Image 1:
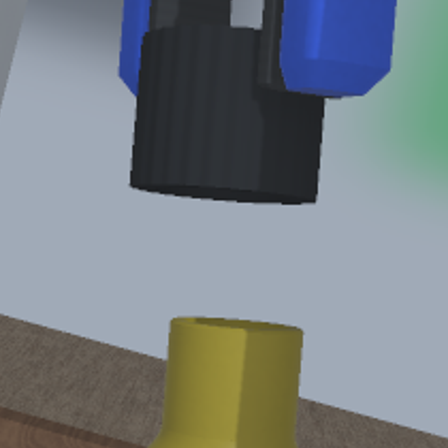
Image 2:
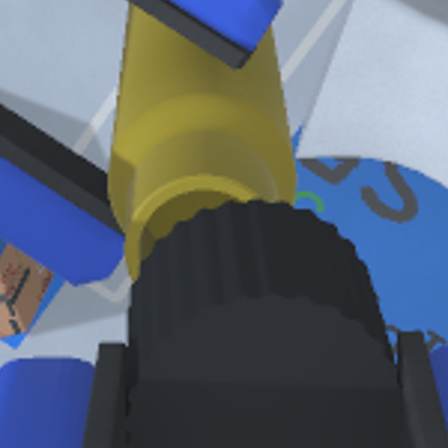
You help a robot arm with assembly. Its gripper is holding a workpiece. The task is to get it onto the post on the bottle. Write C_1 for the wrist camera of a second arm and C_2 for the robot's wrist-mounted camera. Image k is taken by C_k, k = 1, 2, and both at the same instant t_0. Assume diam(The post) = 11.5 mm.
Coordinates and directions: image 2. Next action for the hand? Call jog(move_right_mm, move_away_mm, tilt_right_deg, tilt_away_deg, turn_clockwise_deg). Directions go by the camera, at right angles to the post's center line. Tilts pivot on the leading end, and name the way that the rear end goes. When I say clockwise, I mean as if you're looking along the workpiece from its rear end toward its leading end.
jog(-3.1, 0.4, -2, -1, 0)
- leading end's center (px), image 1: [223, 194]
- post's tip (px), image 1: [237, 323]
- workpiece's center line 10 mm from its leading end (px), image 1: [232, 80]
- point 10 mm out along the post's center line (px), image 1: [246, 207]
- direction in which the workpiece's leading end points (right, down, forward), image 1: [-0.08, 1.00, -0.01]
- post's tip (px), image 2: [203, 250]
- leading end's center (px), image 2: [251, 313]
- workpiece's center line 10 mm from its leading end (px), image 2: [262, 394]
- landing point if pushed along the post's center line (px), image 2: [245, 243]
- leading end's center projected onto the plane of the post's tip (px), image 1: [212, 319]
